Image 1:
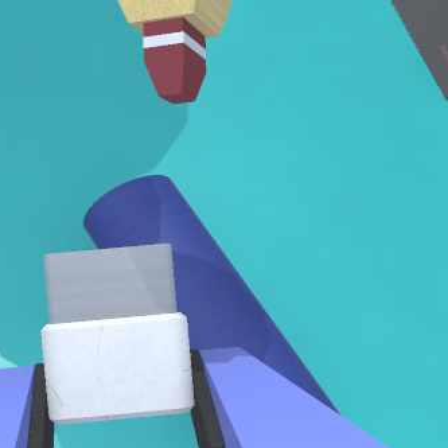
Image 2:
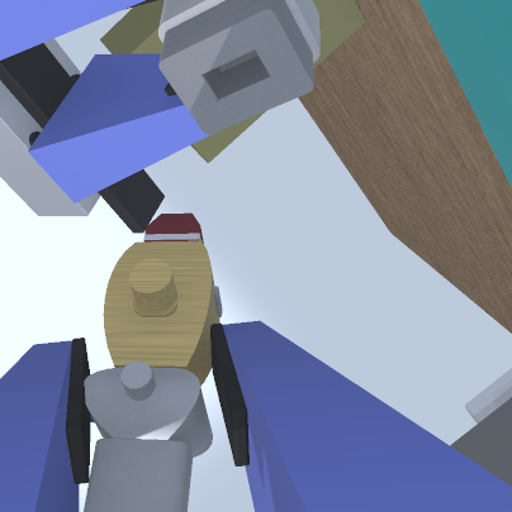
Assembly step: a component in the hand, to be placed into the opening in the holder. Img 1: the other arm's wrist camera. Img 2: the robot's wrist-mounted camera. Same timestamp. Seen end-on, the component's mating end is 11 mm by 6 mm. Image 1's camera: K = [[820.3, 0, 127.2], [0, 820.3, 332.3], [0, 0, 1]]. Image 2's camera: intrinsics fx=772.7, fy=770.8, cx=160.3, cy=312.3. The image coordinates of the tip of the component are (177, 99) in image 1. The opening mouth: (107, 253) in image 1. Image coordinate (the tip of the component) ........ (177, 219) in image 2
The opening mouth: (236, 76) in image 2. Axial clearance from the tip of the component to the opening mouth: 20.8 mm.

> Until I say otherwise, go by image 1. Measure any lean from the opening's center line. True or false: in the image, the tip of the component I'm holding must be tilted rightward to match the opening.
True

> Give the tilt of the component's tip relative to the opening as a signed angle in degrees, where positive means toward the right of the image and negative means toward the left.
-3°

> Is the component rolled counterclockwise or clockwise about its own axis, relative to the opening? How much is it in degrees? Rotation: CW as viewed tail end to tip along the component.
23° clockwise

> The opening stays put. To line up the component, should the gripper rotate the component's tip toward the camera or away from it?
Rotate the tip 2° toward the camera.

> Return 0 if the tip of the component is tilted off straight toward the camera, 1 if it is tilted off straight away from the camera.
1

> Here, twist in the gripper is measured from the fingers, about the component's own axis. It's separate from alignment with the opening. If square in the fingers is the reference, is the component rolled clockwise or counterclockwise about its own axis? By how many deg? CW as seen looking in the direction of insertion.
7° counterclockwise

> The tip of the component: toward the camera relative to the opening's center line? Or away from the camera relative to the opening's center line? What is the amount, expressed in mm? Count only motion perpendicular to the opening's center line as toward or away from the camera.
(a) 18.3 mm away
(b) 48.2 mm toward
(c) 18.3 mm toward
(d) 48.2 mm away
c

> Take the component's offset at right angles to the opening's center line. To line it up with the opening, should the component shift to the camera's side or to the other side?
the other side

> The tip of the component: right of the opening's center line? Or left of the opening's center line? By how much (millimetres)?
13.3 mm right
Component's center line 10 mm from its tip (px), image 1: (175, 30)
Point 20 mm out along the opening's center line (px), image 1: (97, 137)
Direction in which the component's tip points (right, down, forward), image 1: [0.03, 1.00, 0.08]
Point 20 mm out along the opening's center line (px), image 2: (230, 140)
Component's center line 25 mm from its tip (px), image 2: (163, 319)
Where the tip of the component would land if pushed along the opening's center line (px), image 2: (187, 153)
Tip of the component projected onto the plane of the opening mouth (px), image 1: (189, 238)

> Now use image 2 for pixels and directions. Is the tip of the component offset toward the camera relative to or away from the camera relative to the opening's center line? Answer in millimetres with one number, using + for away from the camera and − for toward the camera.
21.0

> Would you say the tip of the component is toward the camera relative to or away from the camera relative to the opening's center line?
Away
